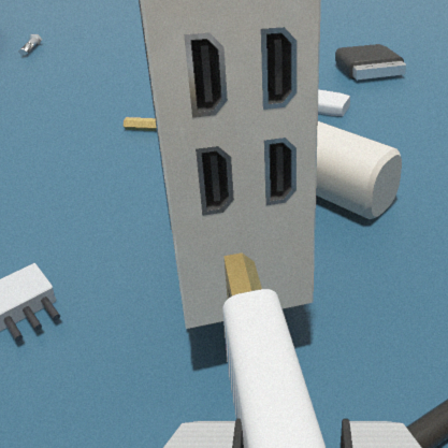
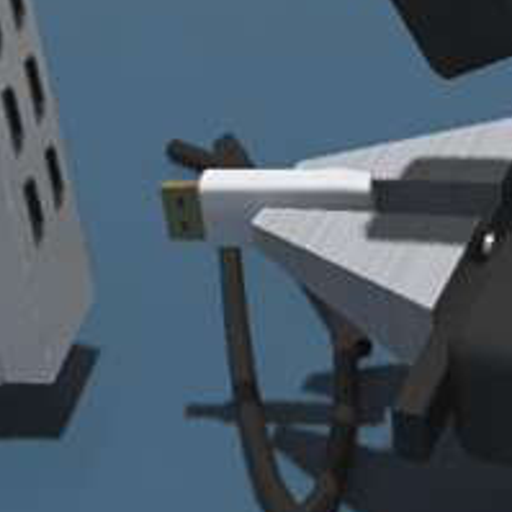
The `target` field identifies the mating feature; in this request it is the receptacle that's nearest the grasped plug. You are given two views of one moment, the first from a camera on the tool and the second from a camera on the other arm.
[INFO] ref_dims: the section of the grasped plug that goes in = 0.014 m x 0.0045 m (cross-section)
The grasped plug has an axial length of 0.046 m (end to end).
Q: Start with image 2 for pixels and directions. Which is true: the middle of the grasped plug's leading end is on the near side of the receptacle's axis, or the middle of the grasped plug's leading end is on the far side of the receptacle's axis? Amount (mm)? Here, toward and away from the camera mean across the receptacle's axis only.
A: 0 mm
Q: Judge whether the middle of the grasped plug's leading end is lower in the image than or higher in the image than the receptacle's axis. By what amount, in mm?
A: 0 mm
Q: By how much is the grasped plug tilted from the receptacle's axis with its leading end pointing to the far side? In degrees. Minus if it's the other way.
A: 0
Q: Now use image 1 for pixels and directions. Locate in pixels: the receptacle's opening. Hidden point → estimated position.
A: (215, 181)
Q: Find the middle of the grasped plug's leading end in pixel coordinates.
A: (240, 287)
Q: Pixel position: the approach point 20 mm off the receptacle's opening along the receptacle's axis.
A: (230, 243)
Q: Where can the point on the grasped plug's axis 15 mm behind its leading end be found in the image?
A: (260, 370)
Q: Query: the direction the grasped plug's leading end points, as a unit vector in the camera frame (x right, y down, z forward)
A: [-0.26, -0.44, 0.86]
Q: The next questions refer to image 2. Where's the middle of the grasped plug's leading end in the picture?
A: (166, 208)
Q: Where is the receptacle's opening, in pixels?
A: (34, 208)
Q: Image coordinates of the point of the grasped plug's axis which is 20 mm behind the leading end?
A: (255, 208)
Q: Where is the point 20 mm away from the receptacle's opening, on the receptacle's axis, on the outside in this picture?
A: (120, 208)
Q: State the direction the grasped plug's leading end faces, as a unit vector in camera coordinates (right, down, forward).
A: [-0.99, 0.03, 0.16]
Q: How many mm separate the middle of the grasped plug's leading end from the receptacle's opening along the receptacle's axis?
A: 31 mm
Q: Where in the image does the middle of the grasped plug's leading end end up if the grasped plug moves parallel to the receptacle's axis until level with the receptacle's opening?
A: (34, 208)
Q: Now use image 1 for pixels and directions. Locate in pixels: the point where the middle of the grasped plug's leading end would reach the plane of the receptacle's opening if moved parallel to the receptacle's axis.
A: (215, 180)
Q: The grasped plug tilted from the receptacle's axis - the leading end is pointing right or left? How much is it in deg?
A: 0°
